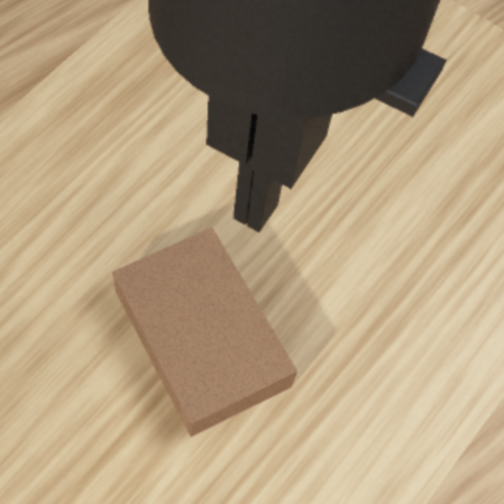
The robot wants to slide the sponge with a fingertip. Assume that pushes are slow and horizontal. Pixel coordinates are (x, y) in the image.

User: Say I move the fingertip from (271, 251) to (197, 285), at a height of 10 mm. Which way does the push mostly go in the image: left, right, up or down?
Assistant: left

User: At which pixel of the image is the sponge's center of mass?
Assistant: (201, 329)

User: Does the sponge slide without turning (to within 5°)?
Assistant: No
